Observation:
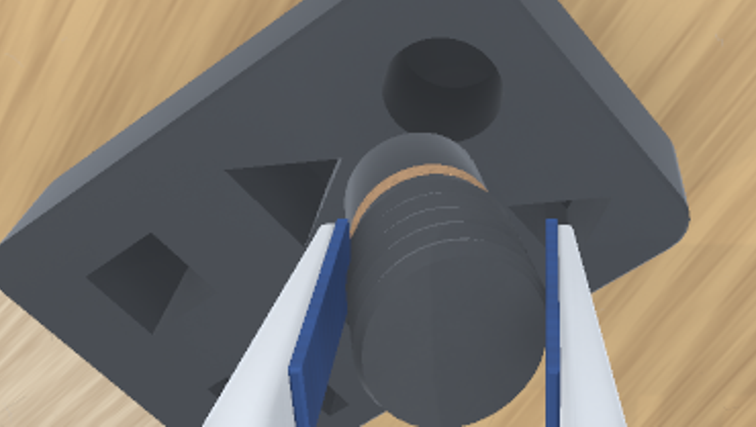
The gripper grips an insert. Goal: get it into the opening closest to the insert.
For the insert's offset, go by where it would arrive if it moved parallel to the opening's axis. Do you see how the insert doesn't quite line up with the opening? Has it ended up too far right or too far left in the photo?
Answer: It's ended up too far left.

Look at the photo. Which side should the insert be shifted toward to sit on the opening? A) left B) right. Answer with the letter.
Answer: B

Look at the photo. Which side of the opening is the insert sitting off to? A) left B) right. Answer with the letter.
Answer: A

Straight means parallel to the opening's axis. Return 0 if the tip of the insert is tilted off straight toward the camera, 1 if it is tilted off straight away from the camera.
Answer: 1

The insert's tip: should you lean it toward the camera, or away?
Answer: toward

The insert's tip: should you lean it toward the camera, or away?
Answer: toward

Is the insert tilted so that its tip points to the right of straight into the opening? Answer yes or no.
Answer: no

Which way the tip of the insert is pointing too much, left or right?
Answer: It points too much to the left.

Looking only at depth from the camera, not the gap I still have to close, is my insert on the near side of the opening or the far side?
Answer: It's on the far side.

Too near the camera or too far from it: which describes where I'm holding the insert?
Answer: Too far from it.

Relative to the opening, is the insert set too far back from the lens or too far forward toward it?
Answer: Too far back from the lens, 1.8 mm.
